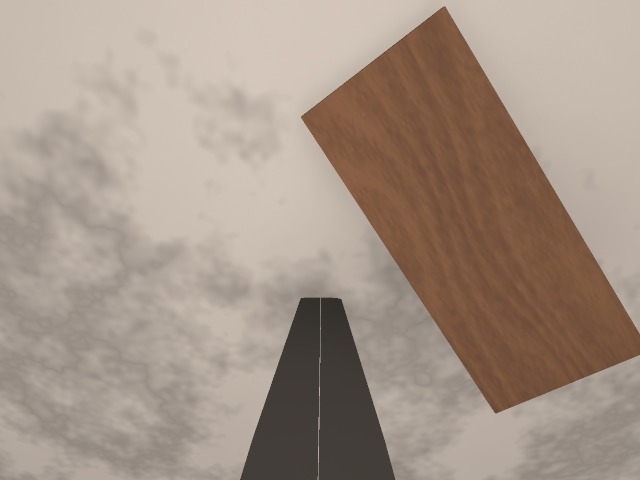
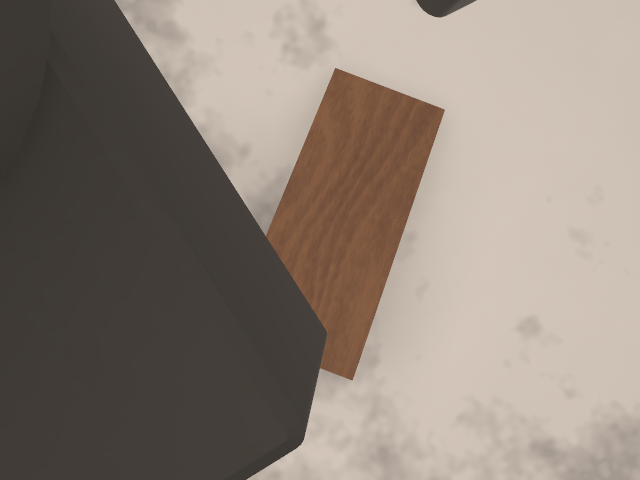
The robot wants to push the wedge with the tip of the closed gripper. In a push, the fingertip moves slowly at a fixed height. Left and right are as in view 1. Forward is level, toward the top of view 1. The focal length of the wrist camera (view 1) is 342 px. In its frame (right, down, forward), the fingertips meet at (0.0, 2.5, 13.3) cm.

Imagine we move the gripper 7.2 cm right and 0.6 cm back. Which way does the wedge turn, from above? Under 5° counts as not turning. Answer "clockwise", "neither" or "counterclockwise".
counterclockwise
